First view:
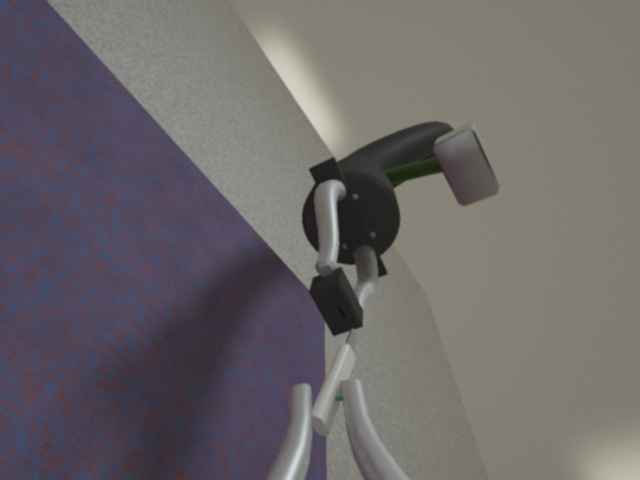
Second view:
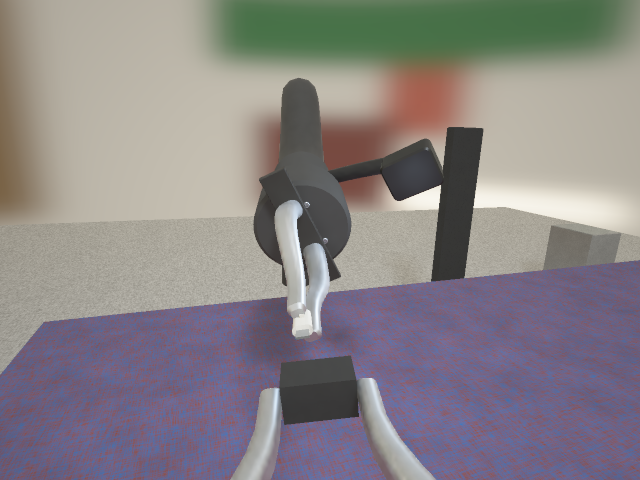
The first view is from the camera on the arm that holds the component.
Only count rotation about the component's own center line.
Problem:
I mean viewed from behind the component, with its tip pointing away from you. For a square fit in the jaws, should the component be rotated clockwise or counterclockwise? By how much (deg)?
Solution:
21° clockwise
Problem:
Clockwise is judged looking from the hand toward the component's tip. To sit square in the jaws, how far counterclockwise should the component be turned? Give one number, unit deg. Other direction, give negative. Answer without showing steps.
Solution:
-21
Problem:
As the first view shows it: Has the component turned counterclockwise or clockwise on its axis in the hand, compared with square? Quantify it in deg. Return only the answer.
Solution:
21° counterclockwise
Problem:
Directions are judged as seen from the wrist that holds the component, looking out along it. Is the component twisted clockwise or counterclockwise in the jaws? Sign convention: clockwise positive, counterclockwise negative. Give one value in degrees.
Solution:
-21
